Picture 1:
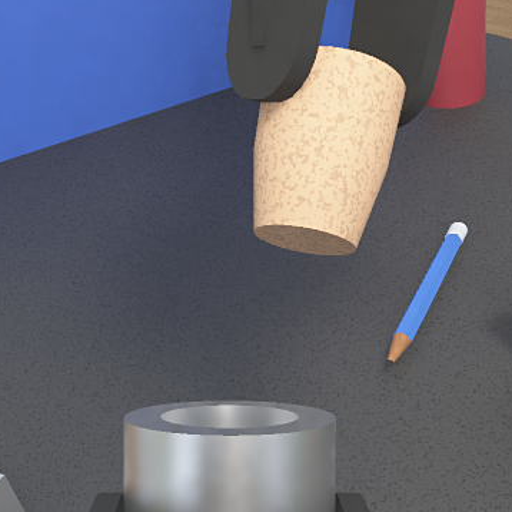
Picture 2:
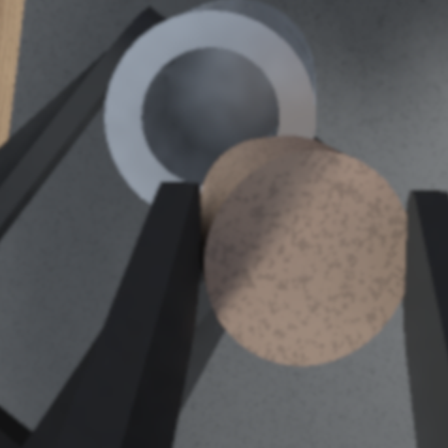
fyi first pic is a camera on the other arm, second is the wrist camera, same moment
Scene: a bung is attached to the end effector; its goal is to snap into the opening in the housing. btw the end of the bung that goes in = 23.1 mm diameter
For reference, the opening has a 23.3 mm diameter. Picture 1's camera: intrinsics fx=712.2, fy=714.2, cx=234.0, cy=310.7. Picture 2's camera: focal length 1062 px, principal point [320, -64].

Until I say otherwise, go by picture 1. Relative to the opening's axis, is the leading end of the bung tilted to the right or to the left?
Left
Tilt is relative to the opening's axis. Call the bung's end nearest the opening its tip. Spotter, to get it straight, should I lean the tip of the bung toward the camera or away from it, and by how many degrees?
Away from the camera, 9°
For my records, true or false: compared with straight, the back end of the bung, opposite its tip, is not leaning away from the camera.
False
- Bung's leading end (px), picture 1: [304, 240]
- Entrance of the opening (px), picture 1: [229, 415]
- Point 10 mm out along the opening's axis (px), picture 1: [230, 356]
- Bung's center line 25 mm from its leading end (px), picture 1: [330, 102]
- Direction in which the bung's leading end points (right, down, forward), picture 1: [-0.19, 0.97, -0.13]
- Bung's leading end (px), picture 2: [262, 200]
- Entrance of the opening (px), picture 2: [210, 116]
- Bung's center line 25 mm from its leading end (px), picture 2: [303, 249]
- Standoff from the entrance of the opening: 30 mm
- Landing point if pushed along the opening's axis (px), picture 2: [270, 160]
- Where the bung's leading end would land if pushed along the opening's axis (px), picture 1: [303, 415]
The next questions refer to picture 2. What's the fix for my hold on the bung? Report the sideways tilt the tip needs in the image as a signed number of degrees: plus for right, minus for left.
14°
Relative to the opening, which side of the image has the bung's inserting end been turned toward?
Left
